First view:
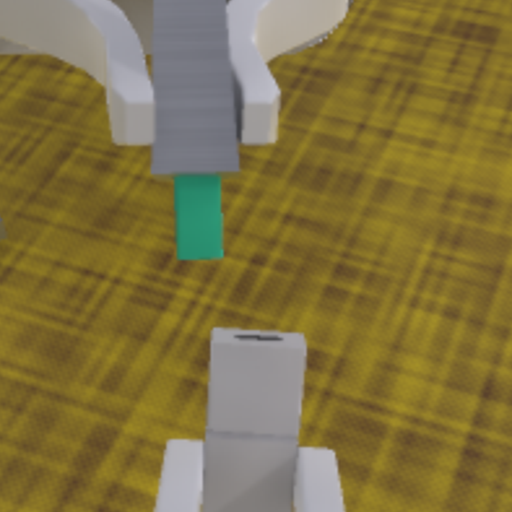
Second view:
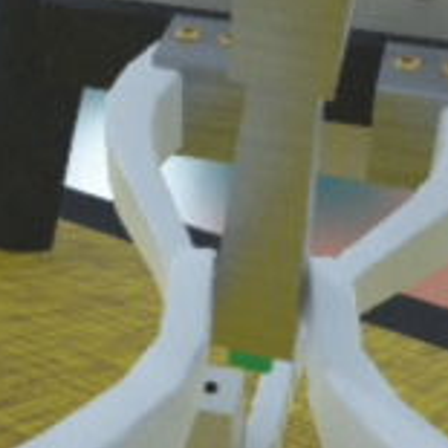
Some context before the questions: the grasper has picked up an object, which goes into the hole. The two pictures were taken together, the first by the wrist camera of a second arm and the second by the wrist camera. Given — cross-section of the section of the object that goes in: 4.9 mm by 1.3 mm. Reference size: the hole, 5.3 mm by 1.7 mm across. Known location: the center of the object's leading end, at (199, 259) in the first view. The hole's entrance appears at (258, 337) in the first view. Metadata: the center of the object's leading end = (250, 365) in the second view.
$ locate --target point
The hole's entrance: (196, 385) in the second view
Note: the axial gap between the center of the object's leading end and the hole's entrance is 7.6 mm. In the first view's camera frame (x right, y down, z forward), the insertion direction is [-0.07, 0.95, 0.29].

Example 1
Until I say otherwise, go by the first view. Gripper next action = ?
Swing the object's rear end 6° to the right and 12° toward the viewer, pivoting on its tip. Move the object 6.7 mm to the right and 1.9 mm toward the viewer. Then push it straight in.
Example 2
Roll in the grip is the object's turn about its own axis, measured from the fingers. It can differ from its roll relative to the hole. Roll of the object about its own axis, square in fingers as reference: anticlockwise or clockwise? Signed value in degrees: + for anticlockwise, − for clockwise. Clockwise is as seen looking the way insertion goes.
-10
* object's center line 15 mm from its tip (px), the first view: (194, 114)
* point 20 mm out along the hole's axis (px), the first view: (272, 145)
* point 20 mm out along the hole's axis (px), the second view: (190, 262)
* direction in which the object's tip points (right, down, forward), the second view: [-0.08, 0.56, 0.82]
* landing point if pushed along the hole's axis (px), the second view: (250, 408)
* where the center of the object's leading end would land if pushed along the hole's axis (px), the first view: (196, 329)
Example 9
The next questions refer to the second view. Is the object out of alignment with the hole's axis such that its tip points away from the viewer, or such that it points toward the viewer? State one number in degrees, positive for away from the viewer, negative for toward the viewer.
+13
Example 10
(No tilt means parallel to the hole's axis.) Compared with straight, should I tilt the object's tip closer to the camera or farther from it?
Closer to the camera.
